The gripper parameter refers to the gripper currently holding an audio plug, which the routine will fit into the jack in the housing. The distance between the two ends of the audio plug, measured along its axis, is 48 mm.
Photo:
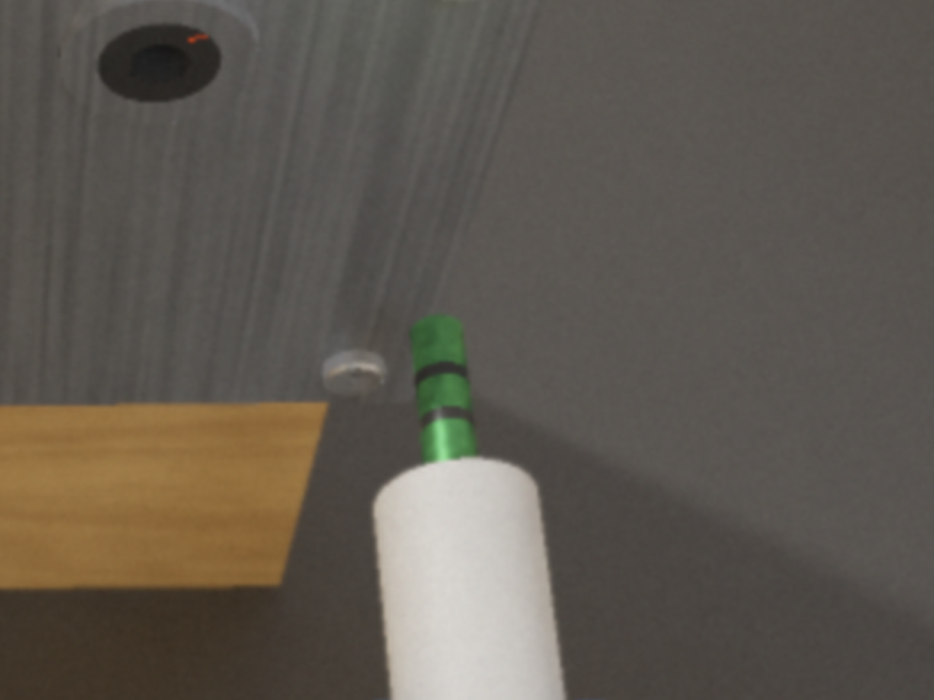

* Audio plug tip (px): [435, 324]
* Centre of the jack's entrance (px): [159, 63]
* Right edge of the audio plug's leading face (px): [454, 322]
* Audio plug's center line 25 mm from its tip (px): [472, 652]
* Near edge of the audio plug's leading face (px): [435, 314]
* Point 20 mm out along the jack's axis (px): [173, 336]

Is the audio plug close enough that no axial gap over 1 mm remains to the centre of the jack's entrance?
No
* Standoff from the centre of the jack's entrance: 9.5 mm
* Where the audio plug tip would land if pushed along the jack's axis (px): [423, 206]

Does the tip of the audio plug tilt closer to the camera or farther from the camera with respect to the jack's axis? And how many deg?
Farther, 3.6 deg

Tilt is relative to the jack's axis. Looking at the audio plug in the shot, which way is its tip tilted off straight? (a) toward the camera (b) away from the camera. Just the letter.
b

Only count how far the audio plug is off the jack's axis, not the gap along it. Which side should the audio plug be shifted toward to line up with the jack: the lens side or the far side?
the lens side

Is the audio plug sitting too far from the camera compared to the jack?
Yes
